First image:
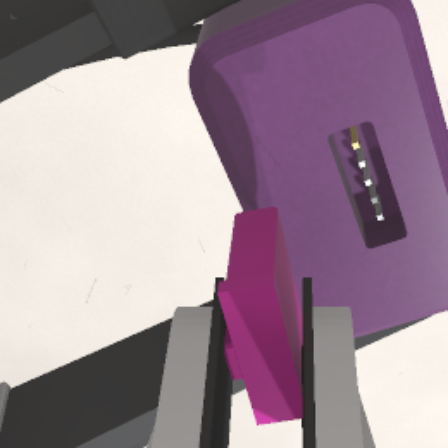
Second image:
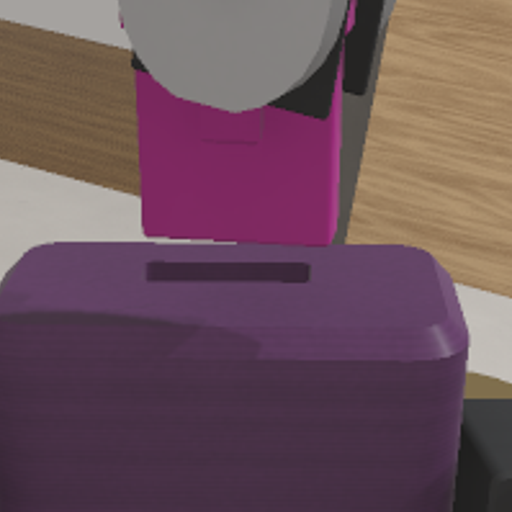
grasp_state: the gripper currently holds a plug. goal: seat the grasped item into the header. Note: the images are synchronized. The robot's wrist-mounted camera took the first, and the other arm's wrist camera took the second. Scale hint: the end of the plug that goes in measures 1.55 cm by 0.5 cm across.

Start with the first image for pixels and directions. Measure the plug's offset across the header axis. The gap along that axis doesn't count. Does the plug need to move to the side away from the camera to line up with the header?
No

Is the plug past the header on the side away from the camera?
Yes

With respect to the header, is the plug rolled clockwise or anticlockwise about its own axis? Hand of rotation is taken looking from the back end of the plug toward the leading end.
Clockwise

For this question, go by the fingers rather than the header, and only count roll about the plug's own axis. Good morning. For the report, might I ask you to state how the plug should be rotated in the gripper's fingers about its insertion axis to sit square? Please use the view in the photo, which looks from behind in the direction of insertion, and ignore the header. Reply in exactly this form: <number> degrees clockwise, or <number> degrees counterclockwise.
11 degrees clockwise

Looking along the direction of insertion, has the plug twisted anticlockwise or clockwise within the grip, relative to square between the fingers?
anticlockwise

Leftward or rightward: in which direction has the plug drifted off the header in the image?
Leftward

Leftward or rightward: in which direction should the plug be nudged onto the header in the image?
Rightward
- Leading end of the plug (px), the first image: (270, 267)
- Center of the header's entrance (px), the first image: (369, 188)
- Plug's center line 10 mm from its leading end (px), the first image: (267, 314)
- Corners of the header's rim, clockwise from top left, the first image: (325, 135), (371, 119), (409, 236), (367, 250)
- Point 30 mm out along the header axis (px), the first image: (391, 329)
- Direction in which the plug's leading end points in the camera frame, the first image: [0.01, -0.61, 0.79]
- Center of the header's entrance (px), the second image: (226, 271)
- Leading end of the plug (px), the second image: (240, 233)
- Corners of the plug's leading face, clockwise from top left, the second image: (156, 219), (337, 229), (329, 248), (141, 238)
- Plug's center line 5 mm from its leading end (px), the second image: (239, 172)
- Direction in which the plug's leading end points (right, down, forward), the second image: [0.01, 0.85, 0.53]
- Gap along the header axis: 7.9 mm
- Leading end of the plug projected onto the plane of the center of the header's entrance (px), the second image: (240, 324)
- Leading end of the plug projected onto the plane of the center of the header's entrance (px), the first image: (271, 235)

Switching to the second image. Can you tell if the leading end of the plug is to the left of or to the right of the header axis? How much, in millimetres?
1.2 mm right

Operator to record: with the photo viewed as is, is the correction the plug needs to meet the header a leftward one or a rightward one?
Leftward
